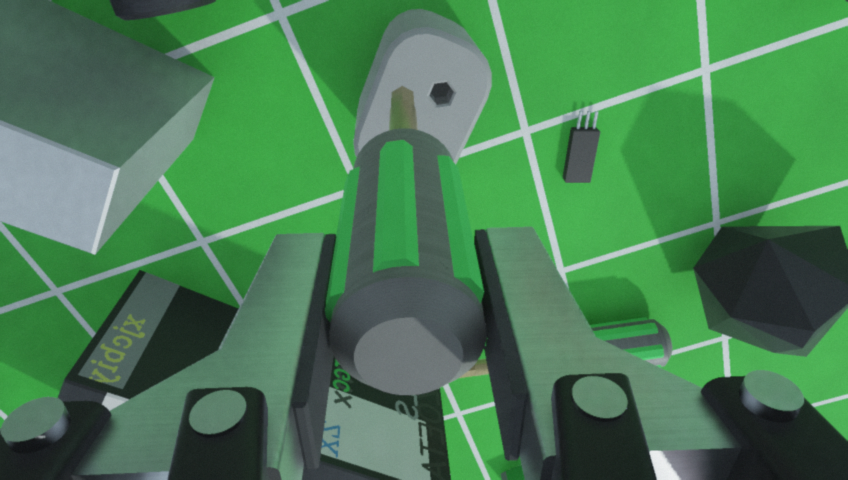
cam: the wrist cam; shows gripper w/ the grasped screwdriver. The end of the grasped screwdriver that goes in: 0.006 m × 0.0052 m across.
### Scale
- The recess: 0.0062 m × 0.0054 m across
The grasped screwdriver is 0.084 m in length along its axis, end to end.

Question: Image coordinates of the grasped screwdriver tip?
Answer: (402, 97)
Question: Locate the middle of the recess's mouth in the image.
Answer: (441, 94)
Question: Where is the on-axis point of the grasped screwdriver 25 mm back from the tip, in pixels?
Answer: (403, 140)
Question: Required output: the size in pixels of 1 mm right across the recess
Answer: 4.0
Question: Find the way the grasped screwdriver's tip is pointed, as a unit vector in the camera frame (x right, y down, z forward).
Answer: [-0.04, -0.55, 0.83]
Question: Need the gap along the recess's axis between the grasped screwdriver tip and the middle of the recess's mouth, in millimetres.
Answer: 6.3
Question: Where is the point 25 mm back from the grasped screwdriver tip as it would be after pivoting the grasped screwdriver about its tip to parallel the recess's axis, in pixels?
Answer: (406, 133)
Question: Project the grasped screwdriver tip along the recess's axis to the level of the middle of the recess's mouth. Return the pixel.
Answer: (401, 90)
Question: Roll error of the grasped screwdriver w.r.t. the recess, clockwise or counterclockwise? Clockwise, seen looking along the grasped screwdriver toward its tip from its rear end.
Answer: Counterclockwise
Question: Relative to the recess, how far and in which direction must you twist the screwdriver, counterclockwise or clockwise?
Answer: Twist it 24° clockwise.
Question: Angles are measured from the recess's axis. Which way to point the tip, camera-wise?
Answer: Away from the camera.
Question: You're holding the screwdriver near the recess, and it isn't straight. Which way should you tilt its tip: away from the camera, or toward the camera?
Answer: away
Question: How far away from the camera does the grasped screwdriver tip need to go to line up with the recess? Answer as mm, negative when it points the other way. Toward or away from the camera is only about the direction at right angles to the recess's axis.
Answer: 3.2
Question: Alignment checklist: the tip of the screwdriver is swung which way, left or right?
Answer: right
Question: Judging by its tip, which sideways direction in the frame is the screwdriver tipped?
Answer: Right
